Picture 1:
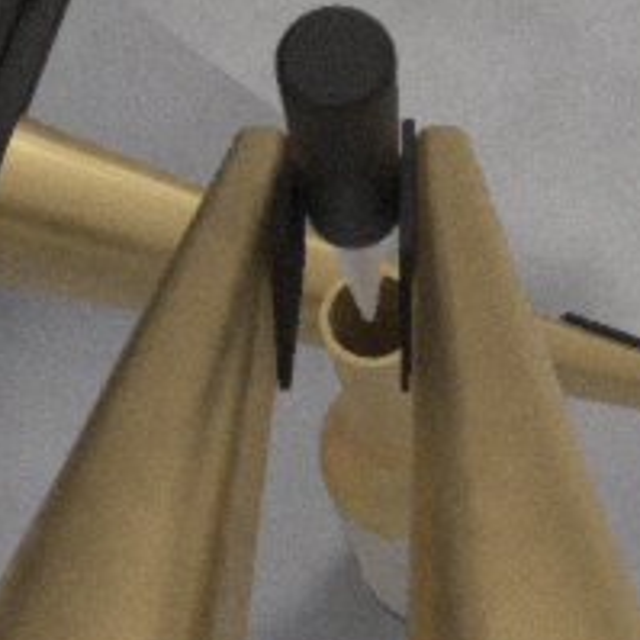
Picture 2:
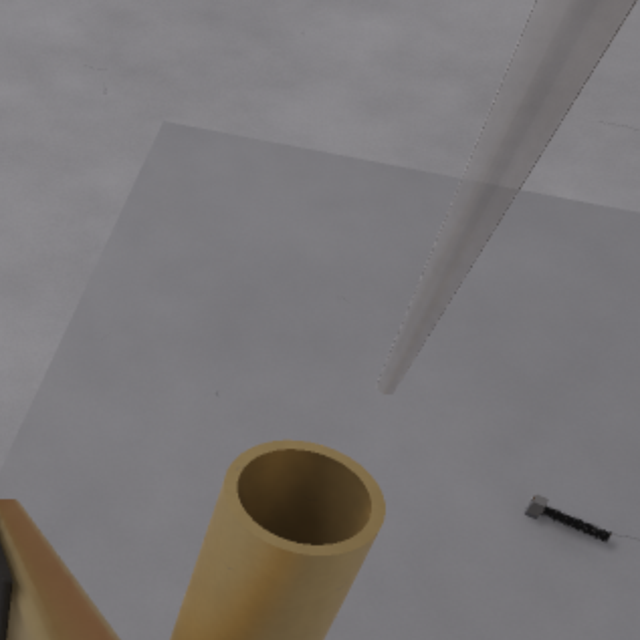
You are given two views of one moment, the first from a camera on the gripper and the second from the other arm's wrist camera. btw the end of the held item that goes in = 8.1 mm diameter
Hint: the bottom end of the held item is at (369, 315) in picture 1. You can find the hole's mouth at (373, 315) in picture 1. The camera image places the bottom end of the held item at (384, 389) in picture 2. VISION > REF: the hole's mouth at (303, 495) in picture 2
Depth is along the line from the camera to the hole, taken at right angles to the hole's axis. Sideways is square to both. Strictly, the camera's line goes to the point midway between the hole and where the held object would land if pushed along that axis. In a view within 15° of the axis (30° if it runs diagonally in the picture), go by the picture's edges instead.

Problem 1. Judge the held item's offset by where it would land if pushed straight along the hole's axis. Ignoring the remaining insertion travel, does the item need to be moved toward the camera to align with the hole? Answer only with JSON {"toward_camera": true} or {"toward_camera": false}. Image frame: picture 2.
{"toward_camera": true}
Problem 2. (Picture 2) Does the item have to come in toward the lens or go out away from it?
in
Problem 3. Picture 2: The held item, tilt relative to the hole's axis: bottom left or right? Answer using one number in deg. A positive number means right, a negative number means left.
-3
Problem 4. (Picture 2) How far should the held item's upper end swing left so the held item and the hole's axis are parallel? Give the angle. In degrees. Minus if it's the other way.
+3
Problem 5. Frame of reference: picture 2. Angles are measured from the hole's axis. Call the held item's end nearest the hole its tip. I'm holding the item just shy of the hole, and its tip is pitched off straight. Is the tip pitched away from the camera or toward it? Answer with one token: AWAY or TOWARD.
TOWARD
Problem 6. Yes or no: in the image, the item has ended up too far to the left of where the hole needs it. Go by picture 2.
No
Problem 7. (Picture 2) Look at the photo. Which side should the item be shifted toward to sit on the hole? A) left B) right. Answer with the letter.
A
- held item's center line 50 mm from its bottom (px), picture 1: (354, 203)
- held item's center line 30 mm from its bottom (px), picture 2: (549, 68)
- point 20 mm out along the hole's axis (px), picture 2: (368, 341)
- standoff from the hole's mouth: 12.2 mm
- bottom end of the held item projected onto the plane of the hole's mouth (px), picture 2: (344, 479)
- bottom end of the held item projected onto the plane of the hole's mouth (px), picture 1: (377, 348)
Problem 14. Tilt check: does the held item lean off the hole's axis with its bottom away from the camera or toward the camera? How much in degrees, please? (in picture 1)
away, 9°
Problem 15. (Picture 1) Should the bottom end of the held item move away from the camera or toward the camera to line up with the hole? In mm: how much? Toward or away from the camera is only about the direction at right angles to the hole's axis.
away, 4.9 mm
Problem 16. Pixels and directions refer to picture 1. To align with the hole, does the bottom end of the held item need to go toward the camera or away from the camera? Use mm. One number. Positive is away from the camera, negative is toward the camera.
+4.9
